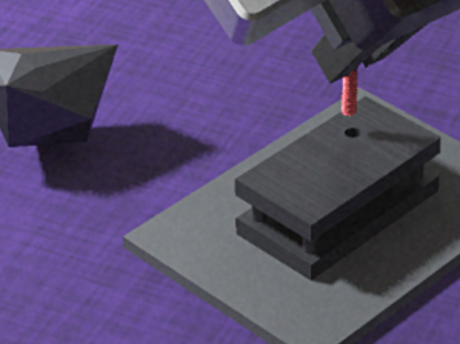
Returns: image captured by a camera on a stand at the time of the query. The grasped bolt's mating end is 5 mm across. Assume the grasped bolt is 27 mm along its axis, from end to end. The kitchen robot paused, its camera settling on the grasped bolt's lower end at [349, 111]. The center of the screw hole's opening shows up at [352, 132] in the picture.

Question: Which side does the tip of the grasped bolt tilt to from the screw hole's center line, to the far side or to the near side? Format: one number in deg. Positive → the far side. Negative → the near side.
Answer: -2
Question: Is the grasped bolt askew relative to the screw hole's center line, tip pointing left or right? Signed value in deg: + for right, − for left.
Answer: -1
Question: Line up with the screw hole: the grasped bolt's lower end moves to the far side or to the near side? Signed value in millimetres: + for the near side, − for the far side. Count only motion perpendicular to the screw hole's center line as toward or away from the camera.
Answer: 0.7
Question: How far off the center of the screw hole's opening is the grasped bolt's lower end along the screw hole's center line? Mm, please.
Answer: 8.2 mm
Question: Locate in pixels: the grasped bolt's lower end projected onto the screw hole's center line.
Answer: [353, 113]
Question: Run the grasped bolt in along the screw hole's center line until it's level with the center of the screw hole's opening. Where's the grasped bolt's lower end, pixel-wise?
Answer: [349, 131]
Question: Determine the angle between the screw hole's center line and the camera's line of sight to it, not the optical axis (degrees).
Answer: 53°
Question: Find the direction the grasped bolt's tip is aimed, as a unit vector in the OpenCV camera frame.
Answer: [-0.04, 0.87, 0.49]
